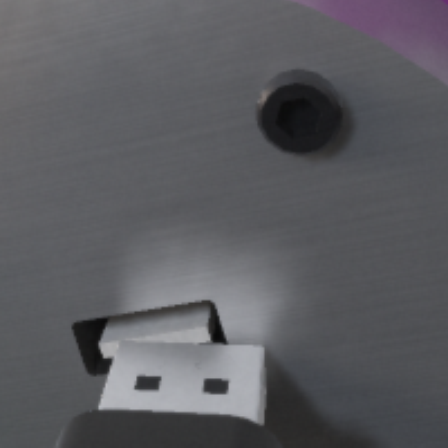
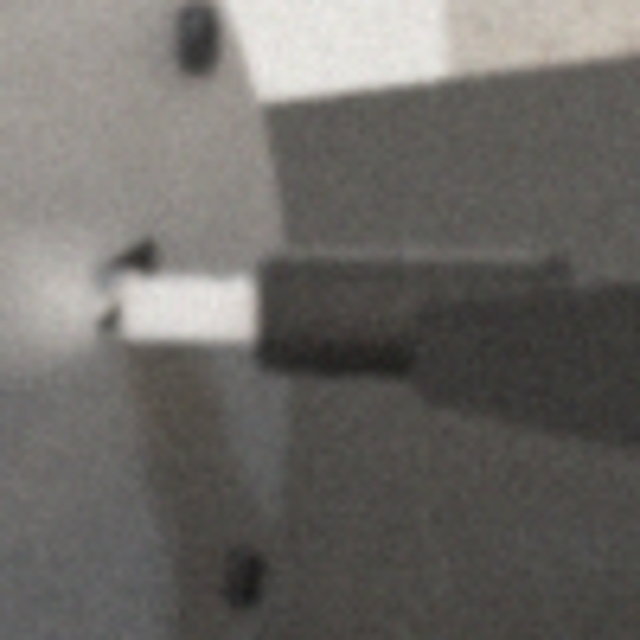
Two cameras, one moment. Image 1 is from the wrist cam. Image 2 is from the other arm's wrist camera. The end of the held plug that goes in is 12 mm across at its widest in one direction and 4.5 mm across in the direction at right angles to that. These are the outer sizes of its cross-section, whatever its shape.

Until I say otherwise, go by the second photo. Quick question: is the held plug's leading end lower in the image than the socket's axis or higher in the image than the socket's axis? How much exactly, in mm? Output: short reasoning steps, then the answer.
Leading end at (148, 306), socket at (126, 283)
Gap along the axis ≈ 0.4 mm
Pushed straight in, it lands at (144, 306)
Its miss has a component of 21.7 px toward the bottom of the picture
Scale that way ≈ 12.05 px/mm
Offset = 21.7 / 12.05 = 1.8 mm
Answer: 1.8 mm lower

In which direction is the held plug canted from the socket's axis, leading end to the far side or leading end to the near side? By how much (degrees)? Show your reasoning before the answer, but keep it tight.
If it were straight, the held plug would be seen about 66° from end-on
It's seen about 68° from end-on
Its back end leans 68 - 66 = 2° to the far side, so its leading end points to the near side
Answer: 2° to the near side

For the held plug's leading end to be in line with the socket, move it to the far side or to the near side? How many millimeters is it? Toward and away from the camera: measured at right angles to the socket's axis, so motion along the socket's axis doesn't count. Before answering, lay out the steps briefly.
The second photo: leading end at (148, 306), socket at (126, 283)
The first photo: leading end at (191, 365), socket at (149, 338)
Let g be the gap along the axis, d the offset away from the second photo's camera, and s the offset downward in the second photo
s ≈ 1.8 mm
In the second photo it looks 1.8 mm out along the axis: 0.91 g + 0.42 d = 1.8
In the first photo it looks 4.0 mm across the axis (right is positive): 0.96 d + 0.28 s = 4.0
Solving: g = 0.3 mm, d = 3.6 mm
Answer: 3.6 mm to the near side

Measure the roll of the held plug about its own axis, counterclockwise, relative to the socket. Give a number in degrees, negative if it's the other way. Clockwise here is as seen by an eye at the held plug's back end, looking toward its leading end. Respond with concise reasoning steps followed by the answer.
Across its leading end, its midline runs from (148, 279) to (148, 332)
Matched to the socket, that would run from (145, 280) to (150, 331)
So it's rolled about 13° clockwise
Answer: -13
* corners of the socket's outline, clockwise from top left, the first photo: (69, 322), (213, 298), (231, 355), (88, 377)
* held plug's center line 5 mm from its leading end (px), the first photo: (184, 404)
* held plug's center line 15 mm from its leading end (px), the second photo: (316, 311)
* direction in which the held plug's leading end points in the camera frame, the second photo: [-0.95, -0.08, 0.32]
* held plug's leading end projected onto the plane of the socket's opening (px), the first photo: (192, 363)

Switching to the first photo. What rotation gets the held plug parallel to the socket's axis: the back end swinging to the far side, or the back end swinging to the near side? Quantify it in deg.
1° to the far side

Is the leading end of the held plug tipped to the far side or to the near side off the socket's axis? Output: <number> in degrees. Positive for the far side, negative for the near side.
1
